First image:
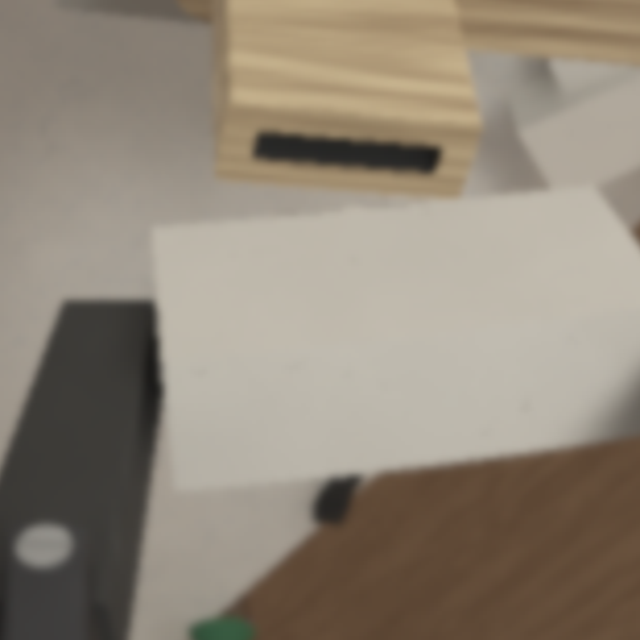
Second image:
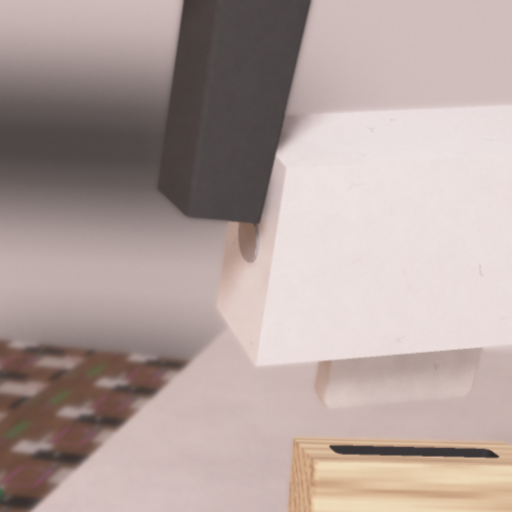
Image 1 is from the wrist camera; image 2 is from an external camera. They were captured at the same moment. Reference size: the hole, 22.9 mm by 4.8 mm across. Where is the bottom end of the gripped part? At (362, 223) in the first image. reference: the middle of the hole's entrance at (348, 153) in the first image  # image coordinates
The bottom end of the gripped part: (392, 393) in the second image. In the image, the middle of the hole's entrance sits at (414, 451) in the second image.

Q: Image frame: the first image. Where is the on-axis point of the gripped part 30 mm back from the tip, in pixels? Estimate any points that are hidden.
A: (410, 351)

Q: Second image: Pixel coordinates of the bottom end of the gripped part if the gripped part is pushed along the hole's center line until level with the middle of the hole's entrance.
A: (388, 441)

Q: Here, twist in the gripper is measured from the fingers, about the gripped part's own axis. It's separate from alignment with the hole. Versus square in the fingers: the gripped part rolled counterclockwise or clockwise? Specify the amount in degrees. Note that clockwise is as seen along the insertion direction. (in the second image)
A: clockwise, 0.3 degrees

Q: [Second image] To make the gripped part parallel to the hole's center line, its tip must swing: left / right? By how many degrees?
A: right, 5.6 degrees

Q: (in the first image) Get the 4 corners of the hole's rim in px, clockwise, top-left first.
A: (256, 129), (445, 145), (436, 174), (250, 159)

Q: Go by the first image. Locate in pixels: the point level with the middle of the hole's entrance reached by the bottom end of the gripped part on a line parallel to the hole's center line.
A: (357, 183)

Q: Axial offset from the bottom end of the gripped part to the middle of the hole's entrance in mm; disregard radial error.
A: 6.8 mm

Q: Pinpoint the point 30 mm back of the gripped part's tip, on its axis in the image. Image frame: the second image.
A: (432, 199)

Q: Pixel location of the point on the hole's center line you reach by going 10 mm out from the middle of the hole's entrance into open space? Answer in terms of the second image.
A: (420, 379)

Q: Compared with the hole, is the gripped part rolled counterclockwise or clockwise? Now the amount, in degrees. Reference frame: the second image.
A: counterclockwise, 10.0 degrees

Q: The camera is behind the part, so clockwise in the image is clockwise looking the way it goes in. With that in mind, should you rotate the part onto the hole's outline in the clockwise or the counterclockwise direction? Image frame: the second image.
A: Rotate it in the clockwise direction.

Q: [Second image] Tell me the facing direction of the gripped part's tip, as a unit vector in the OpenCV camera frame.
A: [-0.07, 0.86, 0.50]

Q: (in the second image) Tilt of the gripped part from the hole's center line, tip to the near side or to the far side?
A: far side

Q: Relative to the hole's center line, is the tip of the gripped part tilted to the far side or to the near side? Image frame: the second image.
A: far side

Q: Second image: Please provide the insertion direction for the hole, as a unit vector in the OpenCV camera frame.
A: [-0.05, 0.98, 0.17]

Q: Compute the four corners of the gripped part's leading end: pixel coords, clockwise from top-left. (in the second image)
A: (314, 391), (455, 379), (470, 396), (326, 409)

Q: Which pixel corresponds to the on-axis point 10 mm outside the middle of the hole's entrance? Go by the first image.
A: (355, 212)

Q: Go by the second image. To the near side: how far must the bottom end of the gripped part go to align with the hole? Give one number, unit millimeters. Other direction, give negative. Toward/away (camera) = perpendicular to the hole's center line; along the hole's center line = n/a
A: 3.9

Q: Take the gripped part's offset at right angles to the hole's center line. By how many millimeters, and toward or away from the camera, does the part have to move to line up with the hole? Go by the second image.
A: 3.9 mm toward the camera.

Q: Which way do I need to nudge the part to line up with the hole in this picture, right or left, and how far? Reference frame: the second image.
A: Right, 3.5 mm

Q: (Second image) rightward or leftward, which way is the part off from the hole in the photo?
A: leftward

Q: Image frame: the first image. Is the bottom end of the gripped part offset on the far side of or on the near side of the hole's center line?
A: far side

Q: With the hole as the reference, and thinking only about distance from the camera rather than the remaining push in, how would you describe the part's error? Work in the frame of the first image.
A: Further from the camera than the target
